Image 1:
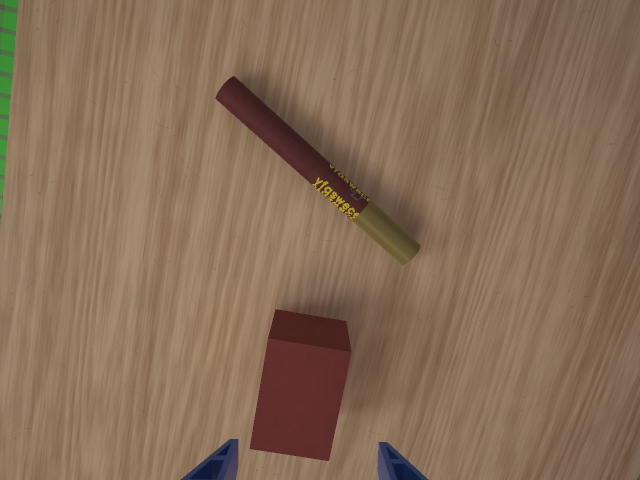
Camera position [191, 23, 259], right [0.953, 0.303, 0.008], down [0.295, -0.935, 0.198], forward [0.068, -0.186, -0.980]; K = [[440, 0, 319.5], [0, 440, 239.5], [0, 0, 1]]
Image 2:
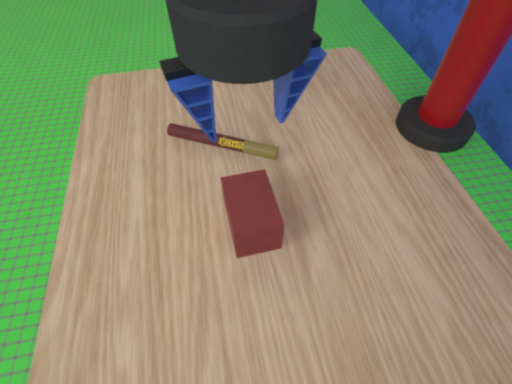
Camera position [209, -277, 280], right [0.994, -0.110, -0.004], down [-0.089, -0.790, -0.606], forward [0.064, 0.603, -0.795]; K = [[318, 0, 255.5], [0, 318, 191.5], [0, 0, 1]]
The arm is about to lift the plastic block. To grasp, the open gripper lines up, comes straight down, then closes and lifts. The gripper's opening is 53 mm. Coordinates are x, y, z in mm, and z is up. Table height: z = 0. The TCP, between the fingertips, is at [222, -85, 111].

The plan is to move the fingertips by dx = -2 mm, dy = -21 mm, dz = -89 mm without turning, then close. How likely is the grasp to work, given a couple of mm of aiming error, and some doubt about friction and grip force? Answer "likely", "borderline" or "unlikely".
borderline

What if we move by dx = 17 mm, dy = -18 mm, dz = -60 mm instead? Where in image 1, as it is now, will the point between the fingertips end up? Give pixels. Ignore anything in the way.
[331, 414]

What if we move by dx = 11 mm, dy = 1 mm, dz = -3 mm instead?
[336, 453]

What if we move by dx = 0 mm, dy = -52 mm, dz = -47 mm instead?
[279, 477]
